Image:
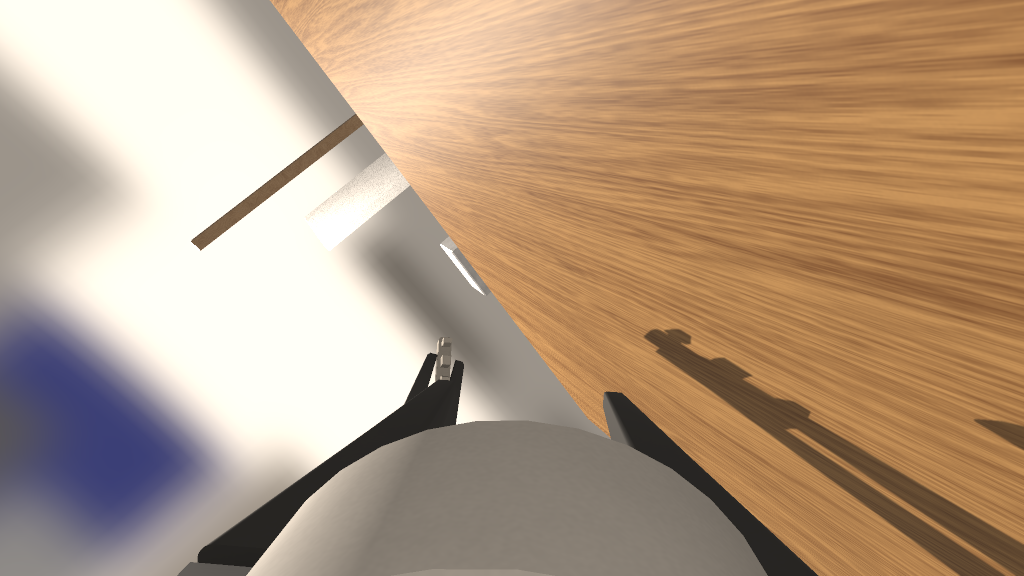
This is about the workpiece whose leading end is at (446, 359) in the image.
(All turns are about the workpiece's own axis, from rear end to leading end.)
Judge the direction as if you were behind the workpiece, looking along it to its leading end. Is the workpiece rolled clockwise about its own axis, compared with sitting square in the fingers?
Yes
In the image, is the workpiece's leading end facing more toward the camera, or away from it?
Toward
